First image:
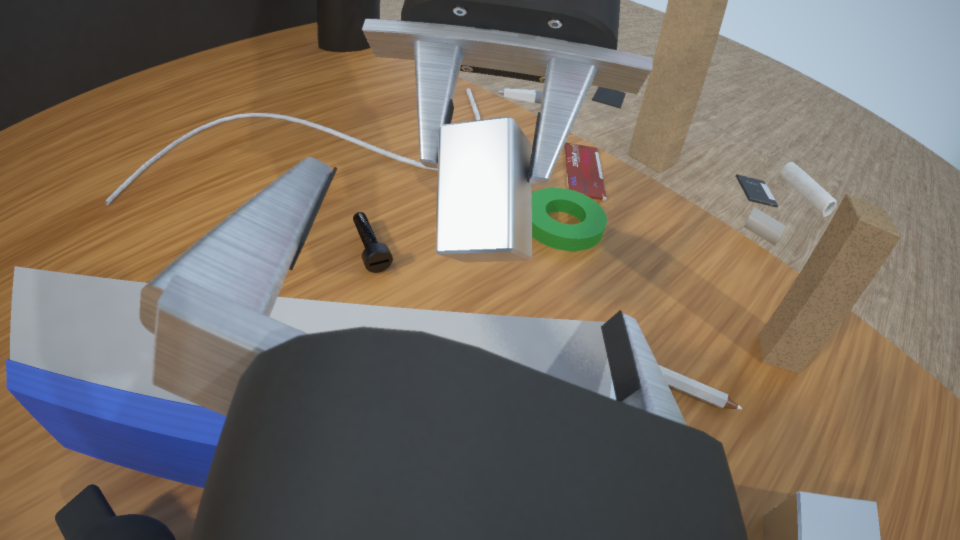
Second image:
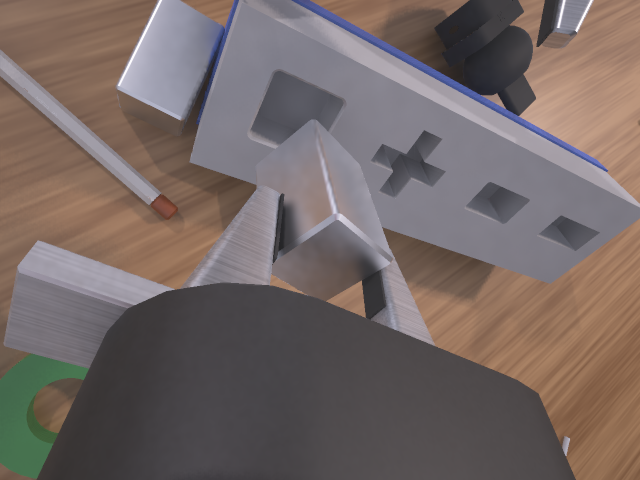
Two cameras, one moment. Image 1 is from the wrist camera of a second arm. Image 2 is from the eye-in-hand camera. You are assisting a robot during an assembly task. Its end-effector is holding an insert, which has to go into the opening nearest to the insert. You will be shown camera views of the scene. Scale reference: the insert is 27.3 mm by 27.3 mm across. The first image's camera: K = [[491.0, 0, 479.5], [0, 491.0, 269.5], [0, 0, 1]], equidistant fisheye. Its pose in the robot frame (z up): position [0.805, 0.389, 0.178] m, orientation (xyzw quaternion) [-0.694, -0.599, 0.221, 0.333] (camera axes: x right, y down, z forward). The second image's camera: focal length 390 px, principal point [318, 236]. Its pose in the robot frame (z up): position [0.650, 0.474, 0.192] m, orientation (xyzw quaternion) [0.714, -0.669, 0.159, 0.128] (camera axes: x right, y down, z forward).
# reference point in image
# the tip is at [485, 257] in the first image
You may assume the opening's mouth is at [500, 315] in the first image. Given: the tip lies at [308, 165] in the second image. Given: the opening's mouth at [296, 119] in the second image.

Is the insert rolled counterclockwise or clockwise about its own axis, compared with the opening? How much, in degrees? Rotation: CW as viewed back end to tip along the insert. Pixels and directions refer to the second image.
23.3° clockwise
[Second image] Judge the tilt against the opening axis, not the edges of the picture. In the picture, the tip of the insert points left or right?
left
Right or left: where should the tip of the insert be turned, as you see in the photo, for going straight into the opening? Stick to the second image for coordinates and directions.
right
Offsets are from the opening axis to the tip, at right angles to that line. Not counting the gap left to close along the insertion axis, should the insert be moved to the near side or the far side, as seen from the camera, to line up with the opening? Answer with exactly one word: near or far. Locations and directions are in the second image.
near
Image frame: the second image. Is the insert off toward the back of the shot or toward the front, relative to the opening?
Toward the back
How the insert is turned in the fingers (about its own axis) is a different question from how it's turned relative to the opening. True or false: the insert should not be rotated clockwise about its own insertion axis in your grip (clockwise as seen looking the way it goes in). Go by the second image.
True
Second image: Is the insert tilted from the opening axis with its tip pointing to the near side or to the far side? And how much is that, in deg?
2.3° to the near side
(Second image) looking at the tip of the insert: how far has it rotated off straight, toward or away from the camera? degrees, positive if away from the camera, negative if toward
-2.3°
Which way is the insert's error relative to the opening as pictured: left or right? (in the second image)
Right
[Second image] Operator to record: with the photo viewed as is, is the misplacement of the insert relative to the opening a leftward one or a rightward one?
Rightward
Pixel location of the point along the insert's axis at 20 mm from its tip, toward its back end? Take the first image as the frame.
[486, 201]
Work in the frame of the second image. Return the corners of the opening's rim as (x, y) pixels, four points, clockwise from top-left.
[276, 70], [345, 102], [312, 160], [248, 136]
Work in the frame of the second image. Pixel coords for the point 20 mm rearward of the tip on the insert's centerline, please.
[316, 202]
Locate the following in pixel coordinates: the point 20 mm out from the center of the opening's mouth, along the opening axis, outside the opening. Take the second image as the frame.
[299, 148]
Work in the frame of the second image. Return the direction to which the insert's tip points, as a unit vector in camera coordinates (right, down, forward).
[-0.14, -0.72, 0.68]
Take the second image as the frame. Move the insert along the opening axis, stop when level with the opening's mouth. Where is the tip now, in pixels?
[304, 136]
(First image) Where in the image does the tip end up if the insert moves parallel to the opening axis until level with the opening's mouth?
[481, 314]
